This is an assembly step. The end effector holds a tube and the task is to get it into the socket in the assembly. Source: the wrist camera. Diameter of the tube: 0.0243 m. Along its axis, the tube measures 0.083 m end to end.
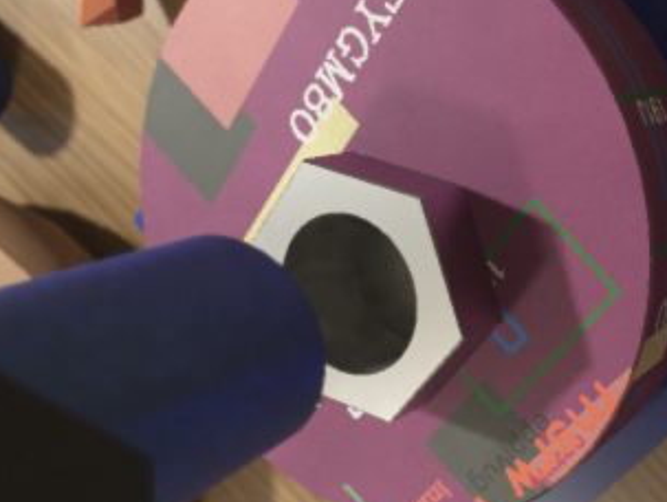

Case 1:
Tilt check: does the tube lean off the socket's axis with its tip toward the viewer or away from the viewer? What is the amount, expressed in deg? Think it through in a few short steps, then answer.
If it were straight, the tube would be seen about 45° from end-on
It's seen about 37° from end-on
Its back end leans 45 - 37 = 8° toward the viewer, so its tip points away from the viewer
Answer: 8° away
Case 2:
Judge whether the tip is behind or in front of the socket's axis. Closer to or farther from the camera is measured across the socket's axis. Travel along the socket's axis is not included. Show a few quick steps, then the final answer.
Tip at (228, 346), socket at (347, 296)
Gap along the axis ≈ 45.8 mm
Pushed straight in, it lands at (436, 270)
Its miss has a component of 92.2 px toward the viewer
Scale that way ≈ 5.38 px/mm
Offset = 92.2 / 5.38 = 17.1 mm
Answer: In front
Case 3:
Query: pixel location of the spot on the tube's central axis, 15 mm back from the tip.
(144, 383)
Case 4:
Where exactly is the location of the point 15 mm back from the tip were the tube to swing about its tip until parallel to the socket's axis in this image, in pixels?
(127, 383)
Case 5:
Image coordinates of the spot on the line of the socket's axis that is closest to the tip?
(128, 374)
